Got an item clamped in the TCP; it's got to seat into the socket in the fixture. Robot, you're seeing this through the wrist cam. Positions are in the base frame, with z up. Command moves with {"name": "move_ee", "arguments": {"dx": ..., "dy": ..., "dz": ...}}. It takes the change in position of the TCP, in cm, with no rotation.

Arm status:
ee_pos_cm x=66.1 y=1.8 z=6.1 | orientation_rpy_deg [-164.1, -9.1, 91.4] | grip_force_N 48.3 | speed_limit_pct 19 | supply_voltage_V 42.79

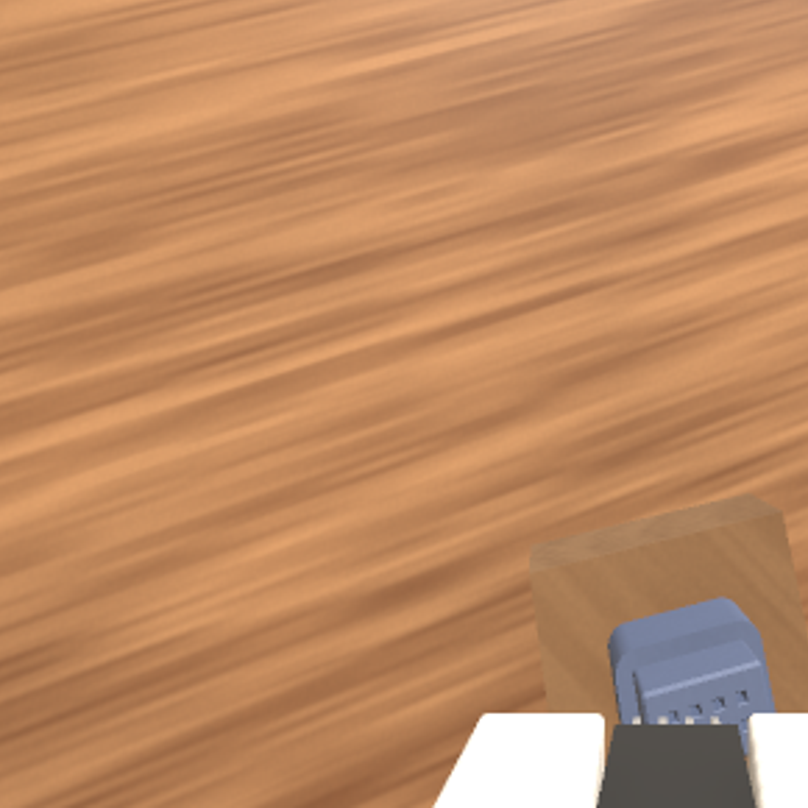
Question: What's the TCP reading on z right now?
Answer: 6.1 cm
